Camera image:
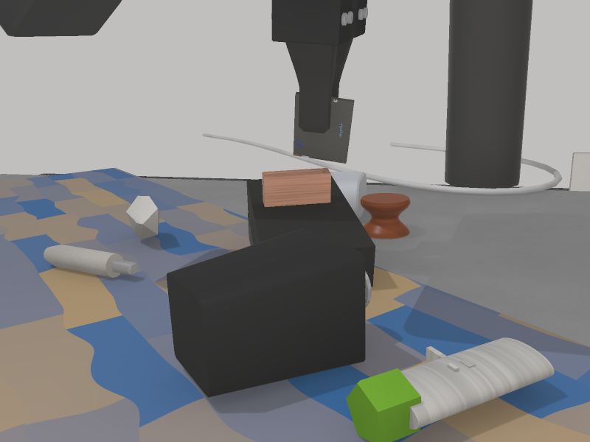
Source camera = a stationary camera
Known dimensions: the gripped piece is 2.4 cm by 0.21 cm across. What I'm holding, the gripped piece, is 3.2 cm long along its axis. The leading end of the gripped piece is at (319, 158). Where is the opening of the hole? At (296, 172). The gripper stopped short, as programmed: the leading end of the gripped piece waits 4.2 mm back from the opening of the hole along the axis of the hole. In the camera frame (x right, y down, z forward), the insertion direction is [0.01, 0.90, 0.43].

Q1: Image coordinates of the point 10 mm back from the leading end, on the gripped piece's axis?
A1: (321, 140)

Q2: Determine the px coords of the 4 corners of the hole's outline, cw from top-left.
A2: (268, 173), (323, 169), (324, 171), (269, 175)

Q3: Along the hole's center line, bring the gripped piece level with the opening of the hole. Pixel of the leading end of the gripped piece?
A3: (319, 167)

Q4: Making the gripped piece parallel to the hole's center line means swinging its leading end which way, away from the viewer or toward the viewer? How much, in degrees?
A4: Toward, 21°

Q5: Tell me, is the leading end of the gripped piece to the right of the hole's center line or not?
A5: Yes

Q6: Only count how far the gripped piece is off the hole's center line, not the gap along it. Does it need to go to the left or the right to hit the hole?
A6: left

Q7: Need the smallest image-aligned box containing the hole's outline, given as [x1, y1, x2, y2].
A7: [268, 169, 324, 175]

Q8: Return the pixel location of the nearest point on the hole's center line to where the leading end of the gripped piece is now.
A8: (296, 163)

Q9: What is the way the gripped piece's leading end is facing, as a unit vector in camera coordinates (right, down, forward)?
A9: [-0.03, 0.69, 0.72]

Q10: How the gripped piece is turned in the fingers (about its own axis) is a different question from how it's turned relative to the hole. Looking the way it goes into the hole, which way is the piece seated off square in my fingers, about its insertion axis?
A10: Counterclockwise

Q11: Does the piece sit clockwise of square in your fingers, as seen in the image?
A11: No

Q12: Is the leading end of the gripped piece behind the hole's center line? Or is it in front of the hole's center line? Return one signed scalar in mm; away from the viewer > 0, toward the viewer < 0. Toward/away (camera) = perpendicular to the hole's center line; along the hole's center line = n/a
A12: +7

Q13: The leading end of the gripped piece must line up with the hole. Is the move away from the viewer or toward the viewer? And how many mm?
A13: Toward, 7 mm

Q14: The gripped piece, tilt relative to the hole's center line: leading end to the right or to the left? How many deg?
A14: Left, 2°

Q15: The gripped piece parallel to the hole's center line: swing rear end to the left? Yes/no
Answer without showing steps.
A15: Yes

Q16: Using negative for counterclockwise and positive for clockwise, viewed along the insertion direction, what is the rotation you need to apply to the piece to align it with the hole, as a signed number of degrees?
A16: -21°

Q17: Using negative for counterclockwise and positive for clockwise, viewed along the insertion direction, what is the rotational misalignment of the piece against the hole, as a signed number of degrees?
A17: +21°
